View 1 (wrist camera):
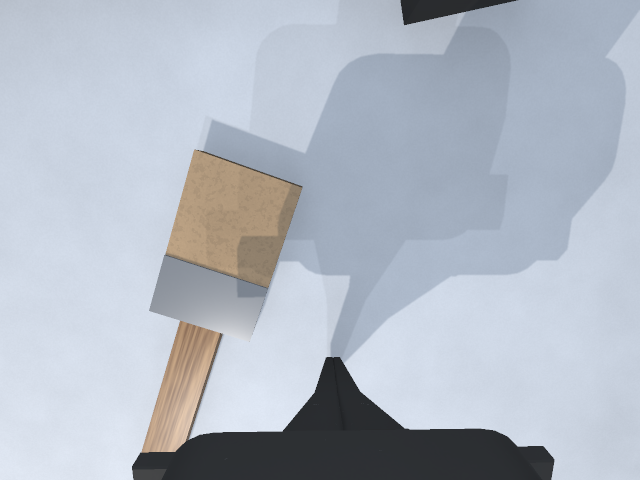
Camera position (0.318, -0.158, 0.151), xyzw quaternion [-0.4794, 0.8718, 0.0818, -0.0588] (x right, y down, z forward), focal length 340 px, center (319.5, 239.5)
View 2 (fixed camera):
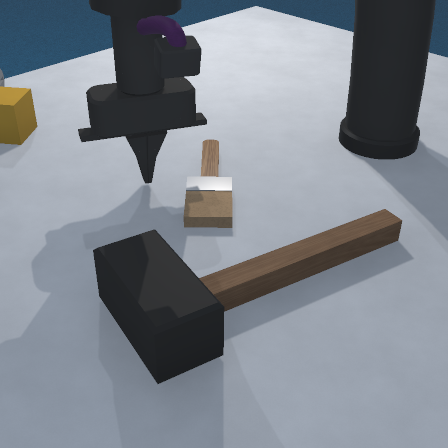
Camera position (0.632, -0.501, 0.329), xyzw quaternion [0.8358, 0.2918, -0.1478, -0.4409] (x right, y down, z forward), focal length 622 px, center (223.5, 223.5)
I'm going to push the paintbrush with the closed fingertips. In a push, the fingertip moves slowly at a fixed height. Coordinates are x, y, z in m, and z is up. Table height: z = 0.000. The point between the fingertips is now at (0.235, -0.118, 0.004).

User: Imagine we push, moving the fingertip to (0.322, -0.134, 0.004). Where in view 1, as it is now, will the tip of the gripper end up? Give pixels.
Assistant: (259, 192)

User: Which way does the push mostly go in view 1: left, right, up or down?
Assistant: up

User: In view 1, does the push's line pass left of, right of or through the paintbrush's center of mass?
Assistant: Right of it

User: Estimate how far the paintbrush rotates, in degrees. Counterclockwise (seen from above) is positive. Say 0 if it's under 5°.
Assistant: 13
